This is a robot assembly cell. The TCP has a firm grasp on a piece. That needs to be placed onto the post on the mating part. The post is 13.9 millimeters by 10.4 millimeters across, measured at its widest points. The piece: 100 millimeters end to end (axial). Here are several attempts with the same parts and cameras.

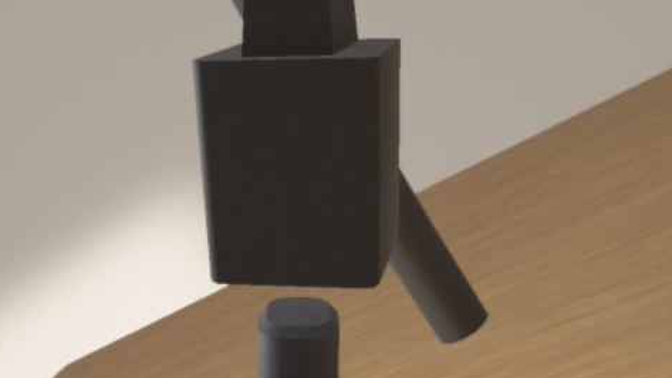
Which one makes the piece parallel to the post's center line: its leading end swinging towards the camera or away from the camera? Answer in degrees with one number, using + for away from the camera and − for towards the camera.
-2

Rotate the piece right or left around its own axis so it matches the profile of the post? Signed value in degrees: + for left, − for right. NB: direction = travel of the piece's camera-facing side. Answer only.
-11

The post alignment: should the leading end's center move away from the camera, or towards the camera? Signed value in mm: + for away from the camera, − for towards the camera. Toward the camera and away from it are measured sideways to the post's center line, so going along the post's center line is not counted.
0.0
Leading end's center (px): [311, 256]
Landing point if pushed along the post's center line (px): [310, 310]

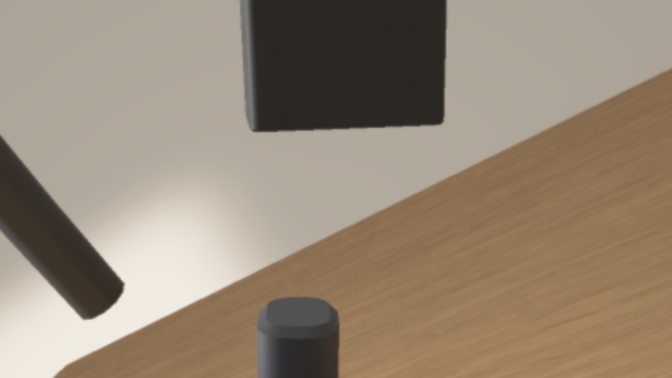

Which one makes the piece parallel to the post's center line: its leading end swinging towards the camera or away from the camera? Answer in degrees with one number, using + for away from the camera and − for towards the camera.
3

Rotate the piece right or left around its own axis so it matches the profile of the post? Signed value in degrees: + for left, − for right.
5

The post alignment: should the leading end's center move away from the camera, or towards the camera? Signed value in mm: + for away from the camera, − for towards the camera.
5.1
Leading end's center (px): [335, 120]
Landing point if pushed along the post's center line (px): [332, 324]

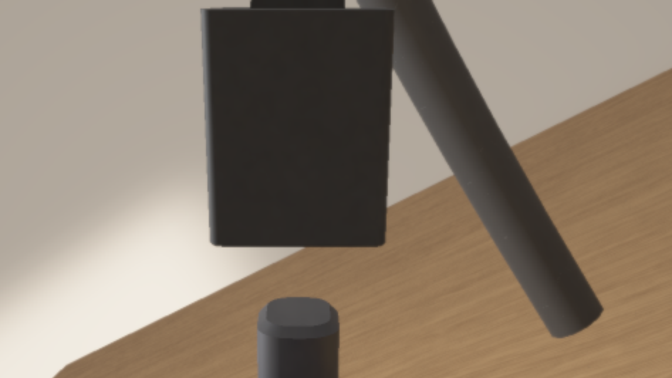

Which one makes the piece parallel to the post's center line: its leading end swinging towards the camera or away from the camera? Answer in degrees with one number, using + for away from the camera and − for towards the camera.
0

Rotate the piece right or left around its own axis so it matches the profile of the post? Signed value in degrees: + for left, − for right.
0

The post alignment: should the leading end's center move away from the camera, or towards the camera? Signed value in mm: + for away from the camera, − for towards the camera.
0.0
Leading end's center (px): [298, 223]
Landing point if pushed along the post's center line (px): [298, 310]

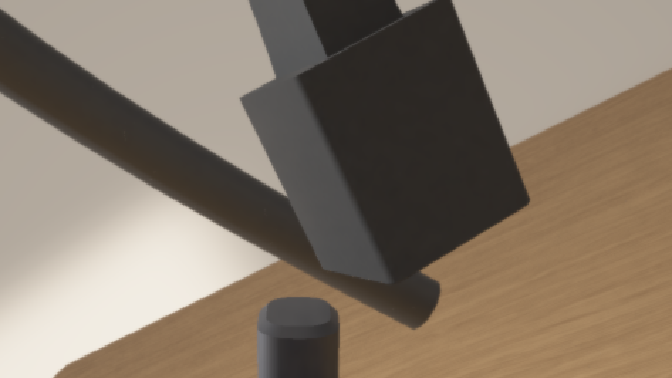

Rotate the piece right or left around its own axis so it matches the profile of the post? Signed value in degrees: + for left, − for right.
22

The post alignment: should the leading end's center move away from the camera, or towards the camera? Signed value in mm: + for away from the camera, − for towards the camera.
-1.1
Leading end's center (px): [419, 238]
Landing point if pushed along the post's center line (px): [415, 310]

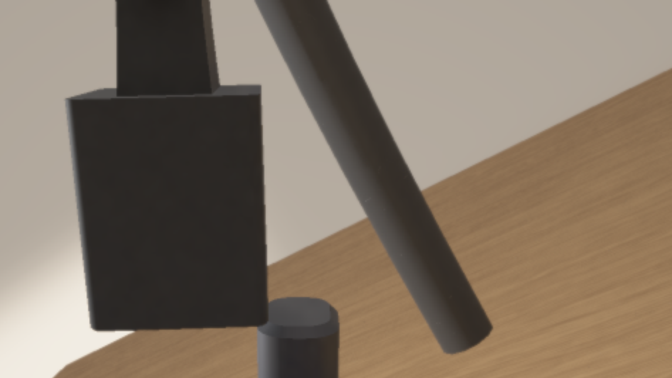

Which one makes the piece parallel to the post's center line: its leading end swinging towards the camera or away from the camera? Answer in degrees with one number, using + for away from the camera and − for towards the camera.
2

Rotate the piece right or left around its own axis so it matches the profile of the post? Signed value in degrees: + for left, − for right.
3

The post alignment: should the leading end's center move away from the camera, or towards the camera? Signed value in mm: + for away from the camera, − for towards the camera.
3.7
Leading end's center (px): [187, 301]
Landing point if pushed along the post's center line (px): [188, 322]

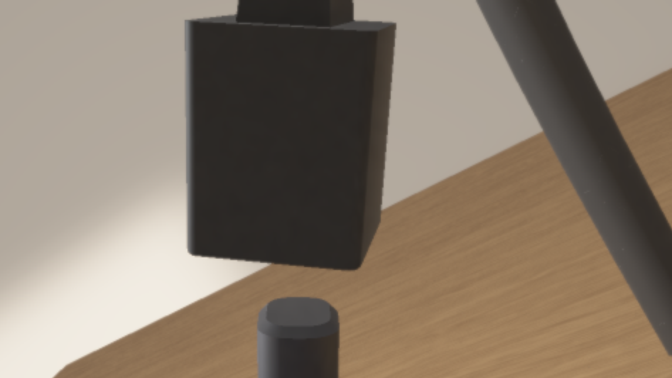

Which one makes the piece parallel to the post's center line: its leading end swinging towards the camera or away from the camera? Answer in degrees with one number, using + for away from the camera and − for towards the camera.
-1

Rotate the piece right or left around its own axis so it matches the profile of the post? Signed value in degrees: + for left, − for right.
-10

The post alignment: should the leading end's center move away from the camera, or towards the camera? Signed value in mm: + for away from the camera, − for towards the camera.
1.6
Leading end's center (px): [290, 237]
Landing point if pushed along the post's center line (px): [291, 315]

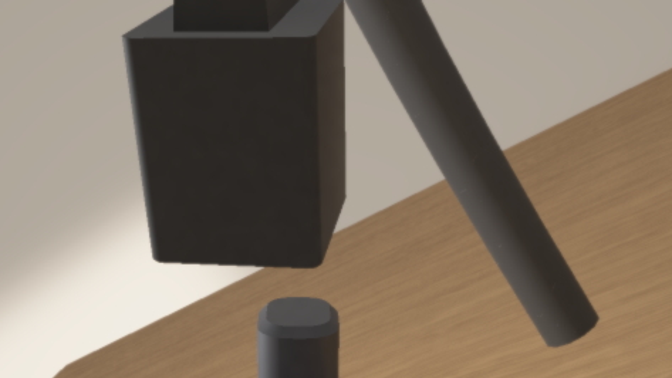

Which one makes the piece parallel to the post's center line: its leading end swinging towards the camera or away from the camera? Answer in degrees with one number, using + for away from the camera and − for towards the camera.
-9

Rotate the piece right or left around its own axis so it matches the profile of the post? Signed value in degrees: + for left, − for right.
-10

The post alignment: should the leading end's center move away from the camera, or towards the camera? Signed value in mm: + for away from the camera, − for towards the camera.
0.2
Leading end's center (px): [255, 226]
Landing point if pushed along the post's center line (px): [257, 311]
